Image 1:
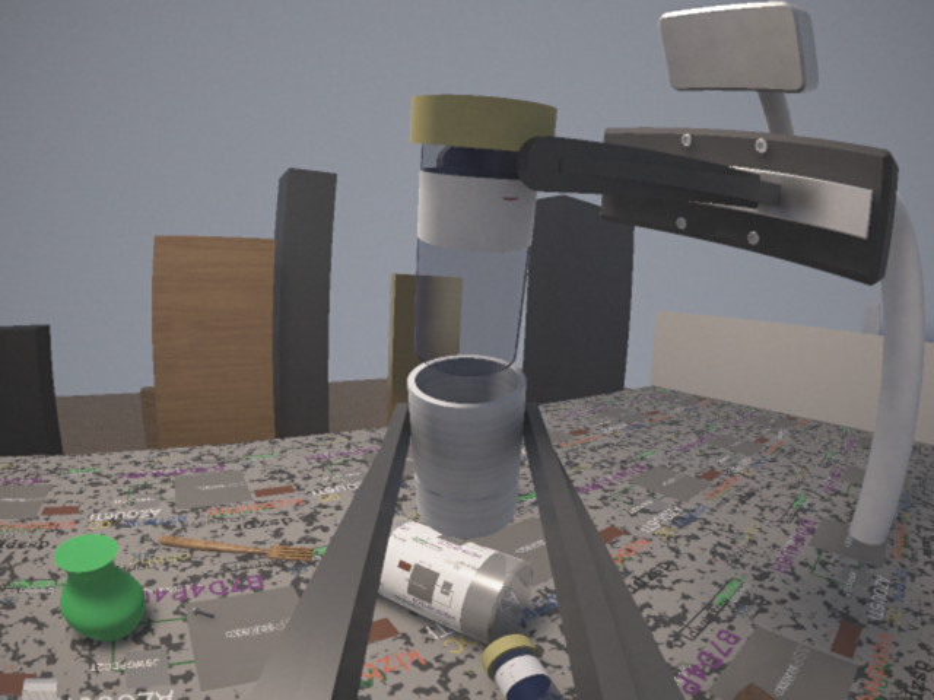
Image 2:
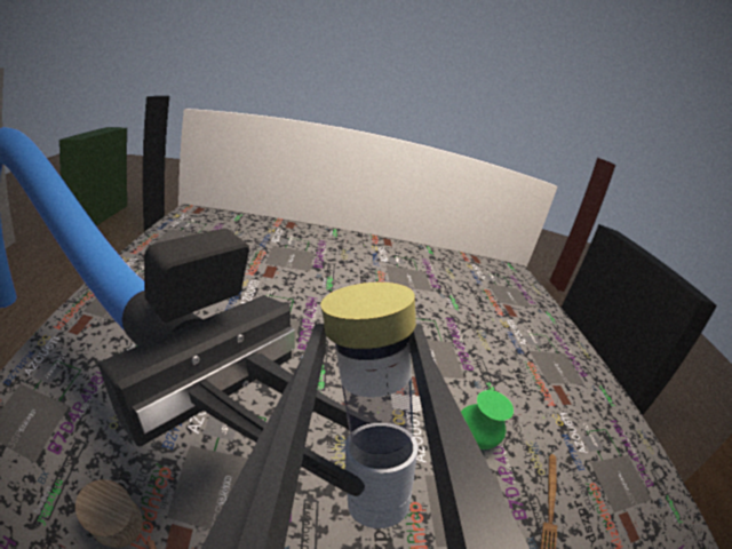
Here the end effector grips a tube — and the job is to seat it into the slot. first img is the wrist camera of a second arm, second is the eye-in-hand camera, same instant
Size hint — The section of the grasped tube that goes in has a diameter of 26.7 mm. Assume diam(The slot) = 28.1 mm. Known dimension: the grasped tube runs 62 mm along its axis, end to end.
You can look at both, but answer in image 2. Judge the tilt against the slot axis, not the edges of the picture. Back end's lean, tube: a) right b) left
b

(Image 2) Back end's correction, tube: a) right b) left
a
